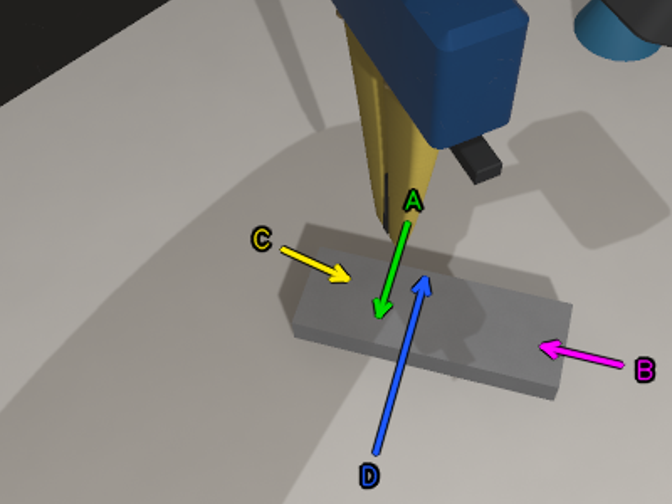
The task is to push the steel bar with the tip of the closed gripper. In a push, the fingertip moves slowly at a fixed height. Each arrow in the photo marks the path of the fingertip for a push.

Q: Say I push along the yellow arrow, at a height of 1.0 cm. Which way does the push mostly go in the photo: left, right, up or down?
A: right

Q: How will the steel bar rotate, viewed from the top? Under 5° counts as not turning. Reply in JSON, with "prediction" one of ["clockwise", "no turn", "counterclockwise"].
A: {"prediction": "no turn"}
